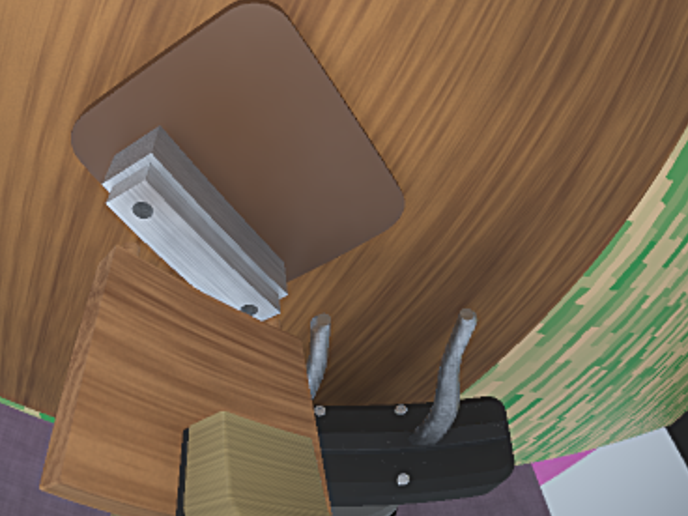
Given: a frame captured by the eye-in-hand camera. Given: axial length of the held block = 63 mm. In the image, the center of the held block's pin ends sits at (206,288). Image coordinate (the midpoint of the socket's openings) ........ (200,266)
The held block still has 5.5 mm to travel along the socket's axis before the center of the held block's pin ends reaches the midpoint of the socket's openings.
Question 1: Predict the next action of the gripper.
Turn the held block 15° clockwise, as seen from its back end. Shift the held block 2.2 mm left and 2.8 mm closer to the camera. Then slide it straight in.
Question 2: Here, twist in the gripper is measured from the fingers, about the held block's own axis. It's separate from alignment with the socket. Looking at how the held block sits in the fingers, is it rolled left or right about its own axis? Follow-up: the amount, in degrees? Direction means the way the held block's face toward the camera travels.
left, 1°
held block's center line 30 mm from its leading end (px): (204,384)
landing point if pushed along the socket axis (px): (207,273)
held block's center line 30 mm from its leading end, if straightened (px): (200,385)
